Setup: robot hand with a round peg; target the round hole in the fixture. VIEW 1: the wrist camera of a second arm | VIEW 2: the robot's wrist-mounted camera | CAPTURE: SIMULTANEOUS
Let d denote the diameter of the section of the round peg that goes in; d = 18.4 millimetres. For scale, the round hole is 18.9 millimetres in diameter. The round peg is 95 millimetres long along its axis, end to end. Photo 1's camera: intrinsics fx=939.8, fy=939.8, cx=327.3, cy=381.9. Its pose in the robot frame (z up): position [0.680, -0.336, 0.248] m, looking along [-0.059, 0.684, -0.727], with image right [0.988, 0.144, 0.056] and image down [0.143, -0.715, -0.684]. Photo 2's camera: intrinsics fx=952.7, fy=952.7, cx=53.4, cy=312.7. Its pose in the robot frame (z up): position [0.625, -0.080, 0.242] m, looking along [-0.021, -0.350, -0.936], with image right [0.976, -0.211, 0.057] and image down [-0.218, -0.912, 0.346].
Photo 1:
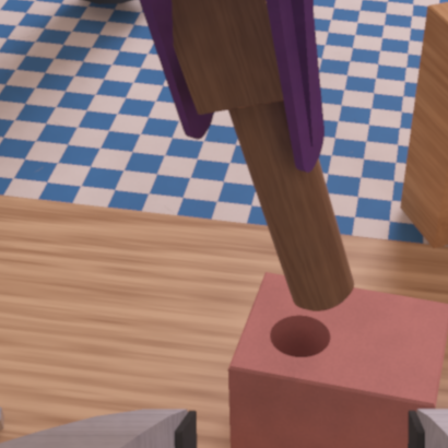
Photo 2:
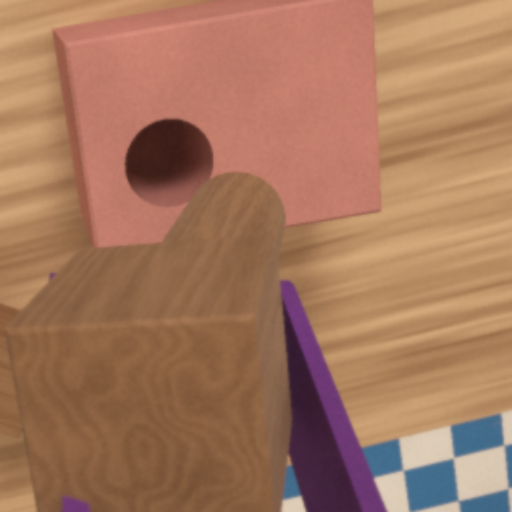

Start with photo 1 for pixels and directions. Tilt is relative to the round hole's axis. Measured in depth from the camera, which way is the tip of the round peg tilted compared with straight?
Toward the camera
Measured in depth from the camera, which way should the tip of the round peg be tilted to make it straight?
Away from the camera
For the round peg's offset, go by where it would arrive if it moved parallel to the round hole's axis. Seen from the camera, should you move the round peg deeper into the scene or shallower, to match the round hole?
Deeper
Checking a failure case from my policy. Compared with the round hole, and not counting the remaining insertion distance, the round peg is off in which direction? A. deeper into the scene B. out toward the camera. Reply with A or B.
B
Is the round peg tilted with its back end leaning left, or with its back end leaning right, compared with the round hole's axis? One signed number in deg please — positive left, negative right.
18
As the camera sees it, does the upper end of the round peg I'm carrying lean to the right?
No
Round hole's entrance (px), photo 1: (300, 336)
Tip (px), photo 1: (324, 296)
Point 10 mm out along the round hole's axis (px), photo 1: (301, 312)
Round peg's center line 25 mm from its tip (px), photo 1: (301, 221)
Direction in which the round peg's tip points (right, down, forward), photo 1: [0.25, 0.75, 0.61]
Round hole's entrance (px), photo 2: (169, 163)
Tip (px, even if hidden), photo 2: (236, 217)
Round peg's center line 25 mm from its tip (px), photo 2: (221, 252)
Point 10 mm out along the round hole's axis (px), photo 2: (177, 173)
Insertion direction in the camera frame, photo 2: [-0.06, -0.35, 0.94]
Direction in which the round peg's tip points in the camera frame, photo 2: [0.27, -0.32, 0.91]
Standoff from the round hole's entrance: 24.3 mm
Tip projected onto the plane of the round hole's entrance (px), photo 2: (209, 189)
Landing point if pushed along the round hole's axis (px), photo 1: (320, 355)
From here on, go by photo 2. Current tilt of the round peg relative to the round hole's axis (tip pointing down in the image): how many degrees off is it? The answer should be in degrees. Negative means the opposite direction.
1
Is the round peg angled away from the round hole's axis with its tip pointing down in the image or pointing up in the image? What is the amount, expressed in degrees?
1 degree down
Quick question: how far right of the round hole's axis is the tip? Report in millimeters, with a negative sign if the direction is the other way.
8.9
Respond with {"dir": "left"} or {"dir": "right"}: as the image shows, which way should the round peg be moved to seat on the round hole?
{"dir": "left"}
